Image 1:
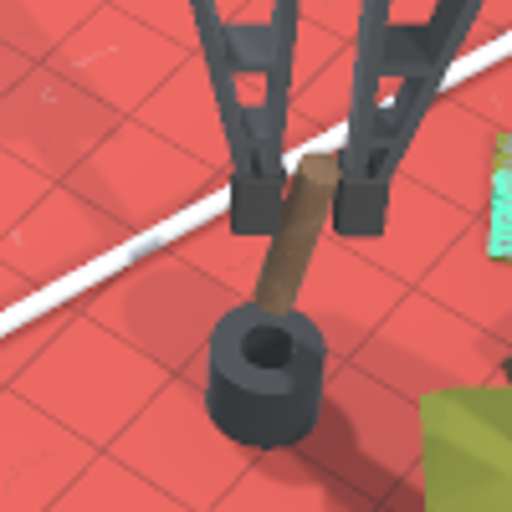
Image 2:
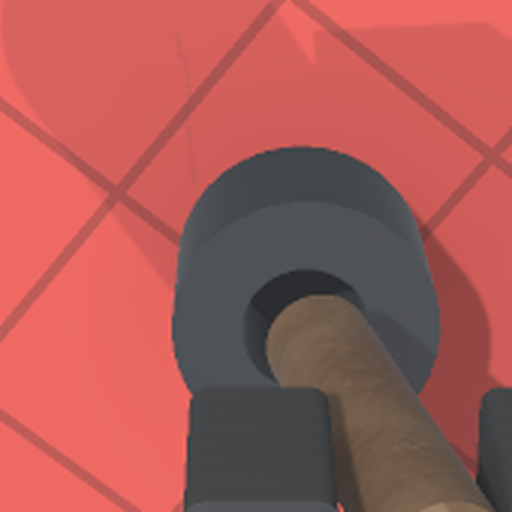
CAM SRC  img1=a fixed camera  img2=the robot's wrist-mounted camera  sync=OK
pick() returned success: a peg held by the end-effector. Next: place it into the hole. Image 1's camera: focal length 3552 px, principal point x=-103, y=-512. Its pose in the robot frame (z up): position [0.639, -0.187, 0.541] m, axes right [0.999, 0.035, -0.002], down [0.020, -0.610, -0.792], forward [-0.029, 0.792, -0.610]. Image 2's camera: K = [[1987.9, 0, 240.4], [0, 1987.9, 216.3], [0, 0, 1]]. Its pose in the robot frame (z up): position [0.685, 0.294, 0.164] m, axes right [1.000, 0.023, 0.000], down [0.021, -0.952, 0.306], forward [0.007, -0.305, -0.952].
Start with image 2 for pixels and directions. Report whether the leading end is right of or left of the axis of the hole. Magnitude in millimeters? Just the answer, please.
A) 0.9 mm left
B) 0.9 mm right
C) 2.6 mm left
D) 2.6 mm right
B
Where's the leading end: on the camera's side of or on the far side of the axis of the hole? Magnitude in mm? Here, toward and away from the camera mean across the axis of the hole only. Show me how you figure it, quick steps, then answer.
Image 2: leading end at x=318, y=344, hole at x=306, y=330
Image 1: leading end at x=273, y=297, hole at x=268, y=347
Let g be the gap along the axis, d the offset away from image 2's camera, and s the offset to the right in image 2
s ≈ 0.9 mm
In image 2 it looks 1.2 mm out along the axis: 0.36 g + 0.93 d - 0.01 s = 1.2
In image 1 it looks 8.9 mm out along the axis: 0.63 g - 0.75 d + 0.19 s = 8.9
Solving: g = 10.5 mm, d = -2.8 mm
Answer: Camera's side, 2.8 mm
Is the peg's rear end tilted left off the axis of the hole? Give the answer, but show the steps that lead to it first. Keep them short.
Leading end at x=318, y=344
20 mm back along its center line: x=382, y=454
If it were straight, that would be at x=330, y=458
The difference has a component of 53.0 px right
At about 15.45 px/mm, that's 53.0 / 15.45 = 3.4 mm
Its rear end leans asin(3.4 / 20) = 10° that way, so its leading end points left
Answer: No
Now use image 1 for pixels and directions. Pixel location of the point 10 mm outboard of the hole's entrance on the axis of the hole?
x=271, y=312
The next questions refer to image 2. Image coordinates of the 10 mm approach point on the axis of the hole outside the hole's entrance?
x=310, y=378
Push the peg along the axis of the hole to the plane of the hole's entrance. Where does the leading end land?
x=313, y=295
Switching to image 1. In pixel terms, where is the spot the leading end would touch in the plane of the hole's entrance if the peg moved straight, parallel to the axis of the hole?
x=270, y=334
